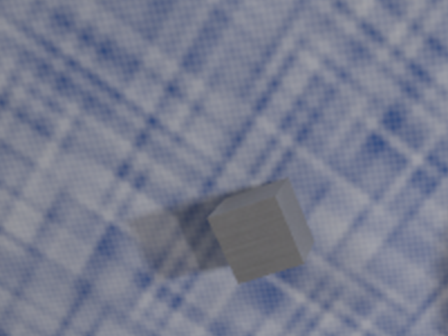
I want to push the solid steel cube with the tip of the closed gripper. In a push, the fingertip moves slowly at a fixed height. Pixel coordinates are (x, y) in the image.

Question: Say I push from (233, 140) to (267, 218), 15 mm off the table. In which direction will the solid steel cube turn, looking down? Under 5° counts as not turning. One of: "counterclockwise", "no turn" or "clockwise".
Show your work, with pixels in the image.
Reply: In the image, it goes mostly down.
The center of mass is at (263, 230). Projected to the push's height, it's at (261, 234).
The push's line passes right of the center of mass.
Pushing down, right of the center of mass, turns it clockwise.
Answer: clockwise
